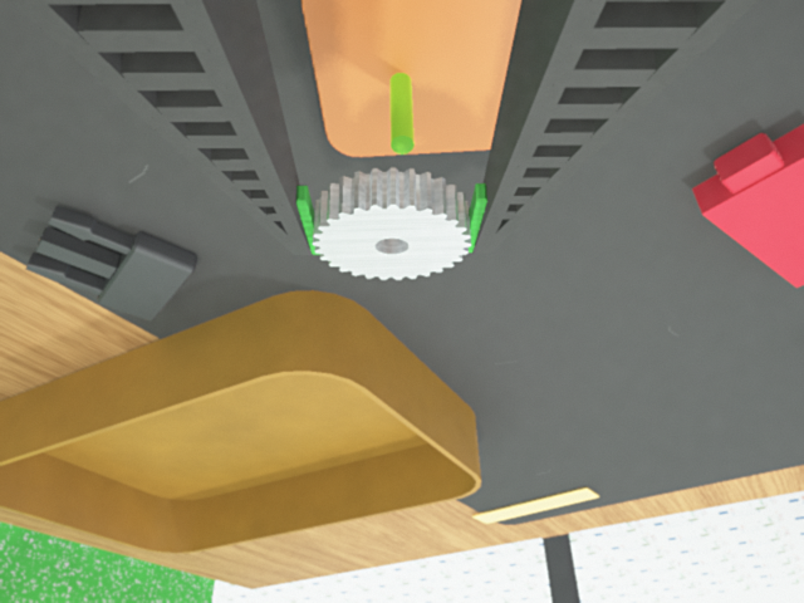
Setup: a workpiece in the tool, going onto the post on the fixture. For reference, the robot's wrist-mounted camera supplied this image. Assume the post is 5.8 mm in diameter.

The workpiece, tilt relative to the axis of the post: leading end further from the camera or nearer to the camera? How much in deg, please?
13° nearer
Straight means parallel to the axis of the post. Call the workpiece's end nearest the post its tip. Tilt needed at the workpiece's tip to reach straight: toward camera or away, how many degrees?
Away, 13°
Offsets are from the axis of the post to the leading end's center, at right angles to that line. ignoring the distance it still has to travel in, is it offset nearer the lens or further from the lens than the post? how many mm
further from the lens, 1.2 mm
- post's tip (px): (402, 145)
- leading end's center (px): (392, 212)
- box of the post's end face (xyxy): [390, 135, 414, 154]
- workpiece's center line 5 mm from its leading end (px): (392, 231)
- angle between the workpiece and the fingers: 86°
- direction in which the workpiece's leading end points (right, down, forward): [-0.01, -0.92, 0.39]
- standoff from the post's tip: 21.5 mm
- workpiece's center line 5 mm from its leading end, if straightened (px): (392, 228)
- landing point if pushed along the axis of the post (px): (391, 149)
